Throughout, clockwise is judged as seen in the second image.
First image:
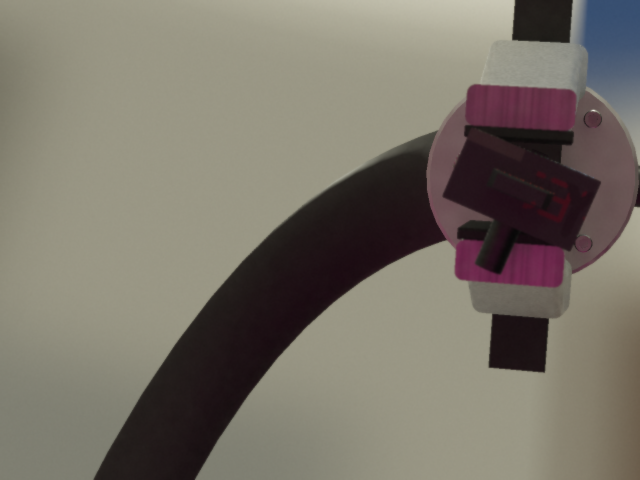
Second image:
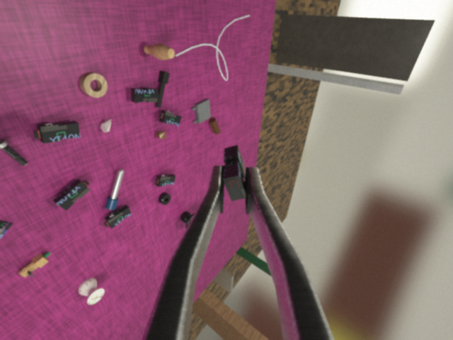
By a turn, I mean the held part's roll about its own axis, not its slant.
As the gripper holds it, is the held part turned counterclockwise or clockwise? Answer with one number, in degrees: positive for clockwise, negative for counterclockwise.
-19
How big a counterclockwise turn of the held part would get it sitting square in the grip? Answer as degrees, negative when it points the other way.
-19
